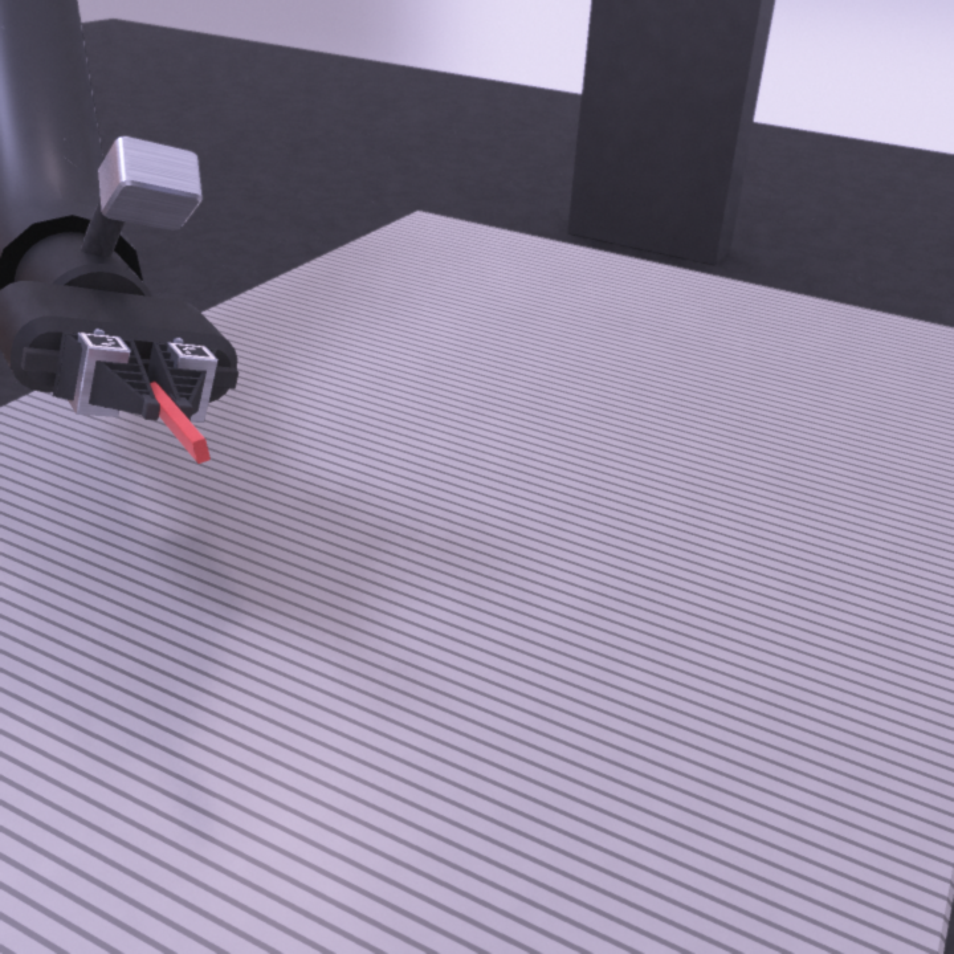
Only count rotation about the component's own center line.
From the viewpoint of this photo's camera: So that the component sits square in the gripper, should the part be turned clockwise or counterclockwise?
Clockwise
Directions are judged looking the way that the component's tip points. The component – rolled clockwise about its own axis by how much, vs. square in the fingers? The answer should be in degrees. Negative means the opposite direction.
23
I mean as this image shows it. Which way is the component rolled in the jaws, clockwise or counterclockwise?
Counterclockwise
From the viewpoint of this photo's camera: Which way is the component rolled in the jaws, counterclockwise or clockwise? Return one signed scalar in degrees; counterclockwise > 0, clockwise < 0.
23
